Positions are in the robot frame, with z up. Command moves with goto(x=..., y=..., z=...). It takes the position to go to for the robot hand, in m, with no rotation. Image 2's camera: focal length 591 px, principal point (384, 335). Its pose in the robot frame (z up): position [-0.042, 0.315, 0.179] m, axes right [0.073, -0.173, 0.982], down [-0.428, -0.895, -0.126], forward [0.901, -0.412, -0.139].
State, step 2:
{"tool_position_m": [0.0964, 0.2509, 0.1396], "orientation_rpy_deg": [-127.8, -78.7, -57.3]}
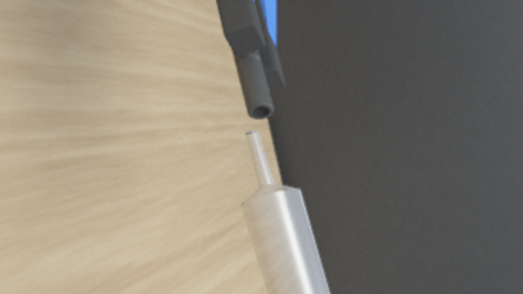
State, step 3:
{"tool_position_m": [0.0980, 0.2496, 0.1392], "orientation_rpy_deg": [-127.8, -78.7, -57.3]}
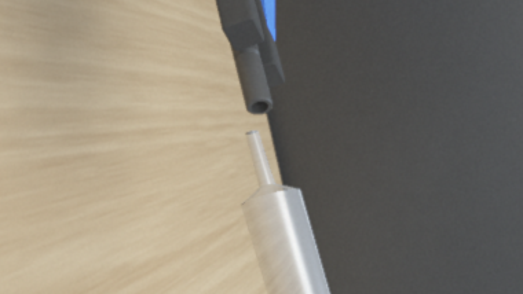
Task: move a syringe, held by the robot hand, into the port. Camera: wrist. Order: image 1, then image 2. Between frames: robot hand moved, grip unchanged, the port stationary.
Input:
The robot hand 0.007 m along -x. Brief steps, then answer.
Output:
Now at [0.0980, 0.2496, 0.1392]
Move by [-0.0070, 0.0000, 0.0000]
x: 0.0980 - 0.0070 = 0.0910
y: 0.2496 + 0.0000 = 0.2496
z: 0.1392 + 0.0000 = 0.1392
Answer: goto(x=0.0910, y=0.2496, z=0.1392)
